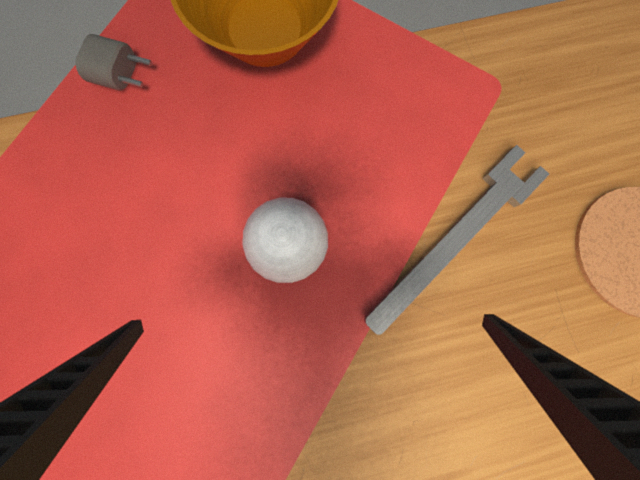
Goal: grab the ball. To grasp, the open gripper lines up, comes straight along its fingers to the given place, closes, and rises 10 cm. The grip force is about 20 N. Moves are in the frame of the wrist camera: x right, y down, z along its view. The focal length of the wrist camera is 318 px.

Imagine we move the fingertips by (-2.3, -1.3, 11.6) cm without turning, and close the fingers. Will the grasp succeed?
Yes

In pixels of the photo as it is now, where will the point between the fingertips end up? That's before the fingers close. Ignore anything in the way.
(282, 256)
